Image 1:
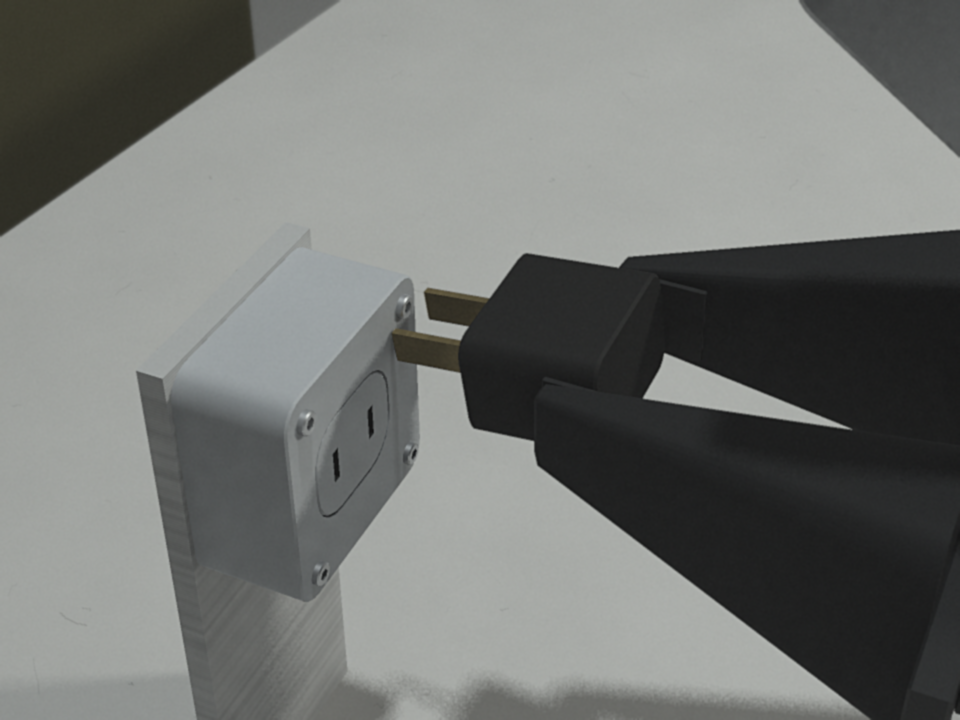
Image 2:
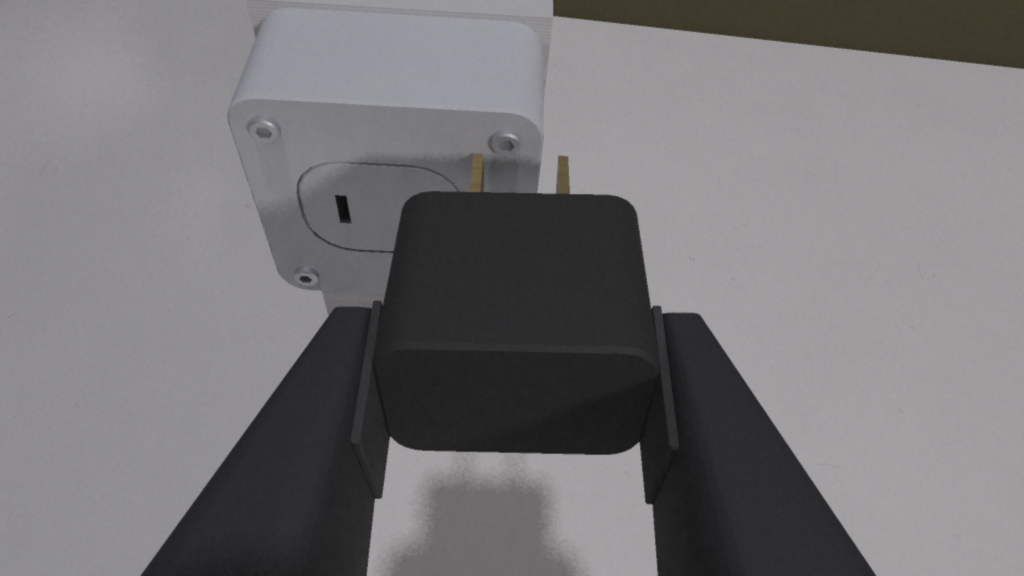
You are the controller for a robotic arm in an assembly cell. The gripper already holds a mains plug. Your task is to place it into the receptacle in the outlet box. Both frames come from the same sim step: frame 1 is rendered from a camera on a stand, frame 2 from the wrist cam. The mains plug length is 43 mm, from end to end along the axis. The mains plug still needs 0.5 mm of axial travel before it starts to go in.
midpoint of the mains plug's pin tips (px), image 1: (410, 323)
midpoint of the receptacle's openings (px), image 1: (353, 443)
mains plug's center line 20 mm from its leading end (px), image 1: (510, 341)
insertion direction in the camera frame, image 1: [-0.91, -0.26, 0.33]
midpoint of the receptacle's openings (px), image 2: (382, 211)
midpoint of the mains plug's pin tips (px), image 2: (520, 170)
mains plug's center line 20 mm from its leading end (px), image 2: (518, 261)
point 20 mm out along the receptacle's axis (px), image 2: (364, 310)
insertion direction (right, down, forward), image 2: [0.02, -0.80, 0.60]
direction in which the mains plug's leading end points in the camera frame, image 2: [0.02, -0.73, 0.69]
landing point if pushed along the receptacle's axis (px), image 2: (520, 168)
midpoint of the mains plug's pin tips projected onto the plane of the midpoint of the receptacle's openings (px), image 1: (408, 322)

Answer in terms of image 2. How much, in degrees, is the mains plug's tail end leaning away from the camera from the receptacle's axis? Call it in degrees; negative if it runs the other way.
-6

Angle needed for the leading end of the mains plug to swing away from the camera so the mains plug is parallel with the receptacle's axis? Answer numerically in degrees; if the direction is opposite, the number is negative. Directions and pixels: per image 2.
-6

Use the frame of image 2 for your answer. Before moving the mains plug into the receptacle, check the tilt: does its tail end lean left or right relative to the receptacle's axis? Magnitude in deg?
1° left

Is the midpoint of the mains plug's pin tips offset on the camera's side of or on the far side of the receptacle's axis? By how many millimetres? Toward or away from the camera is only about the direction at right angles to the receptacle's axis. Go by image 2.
13 mm to the camera's side

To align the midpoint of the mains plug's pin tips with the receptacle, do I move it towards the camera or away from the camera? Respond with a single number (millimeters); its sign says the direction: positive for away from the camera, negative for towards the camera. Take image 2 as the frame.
13

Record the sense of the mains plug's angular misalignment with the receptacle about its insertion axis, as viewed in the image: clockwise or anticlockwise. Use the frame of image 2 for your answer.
anticlockwise

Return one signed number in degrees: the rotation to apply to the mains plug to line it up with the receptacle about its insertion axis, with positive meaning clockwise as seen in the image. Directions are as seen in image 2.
3
